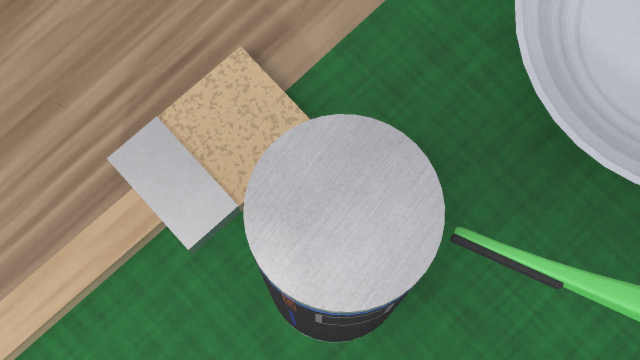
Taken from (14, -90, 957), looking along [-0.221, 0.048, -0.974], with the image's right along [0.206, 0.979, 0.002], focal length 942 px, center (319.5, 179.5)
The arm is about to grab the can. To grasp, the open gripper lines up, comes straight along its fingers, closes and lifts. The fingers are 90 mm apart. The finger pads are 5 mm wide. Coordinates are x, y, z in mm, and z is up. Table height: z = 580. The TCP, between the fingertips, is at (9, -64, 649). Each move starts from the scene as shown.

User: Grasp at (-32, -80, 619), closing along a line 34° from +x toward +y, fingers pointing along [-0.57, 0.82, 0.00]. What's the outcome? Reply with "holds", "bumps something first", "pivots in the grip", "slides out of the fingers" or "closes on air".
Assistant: holds

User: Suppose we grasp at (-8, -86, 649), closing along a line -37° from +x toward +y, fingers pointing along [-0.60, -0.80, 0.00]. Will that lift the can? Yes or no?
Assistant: No

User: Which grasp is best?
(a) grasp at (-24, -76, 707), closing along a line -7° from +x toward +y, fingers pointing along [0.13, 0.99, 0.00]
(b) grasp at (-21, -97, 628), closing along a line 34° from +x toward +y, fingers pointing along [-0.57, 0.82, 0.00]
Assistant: (a)
